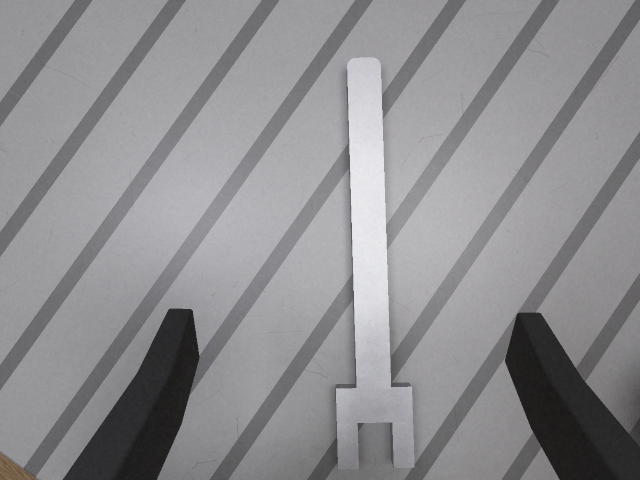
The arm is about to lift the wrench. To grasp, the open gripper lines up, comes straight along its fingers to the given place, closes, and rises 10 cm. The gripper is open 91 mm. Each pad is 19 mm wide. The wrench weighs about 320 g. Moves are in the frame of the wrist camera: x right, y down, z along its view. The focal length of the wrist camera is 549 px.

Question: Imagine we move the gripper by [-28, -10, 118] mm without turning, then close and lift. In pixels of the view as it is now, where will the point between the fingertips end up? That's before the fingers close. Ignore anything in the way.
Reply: [283, 276]

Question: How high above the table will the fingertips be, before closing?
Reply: 9 mm

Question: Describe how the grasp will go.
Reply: A finger hits the wrench on the way in.

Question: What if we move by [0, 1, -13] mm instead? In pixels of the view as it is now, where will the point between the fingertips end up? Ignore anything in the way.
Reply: [356, 349]

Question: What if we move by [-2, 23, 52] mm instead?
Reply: [341, 373]

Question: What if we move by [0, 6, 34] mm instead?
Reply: [347, 336]

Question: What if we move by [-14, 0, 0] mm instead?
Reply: [304, 336]

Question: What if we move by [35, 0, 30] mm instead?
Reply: [450, 321]

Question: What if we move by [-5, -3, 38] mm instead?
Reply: [334, 308]

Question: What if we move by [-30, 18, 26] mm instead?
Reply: [260, 376]
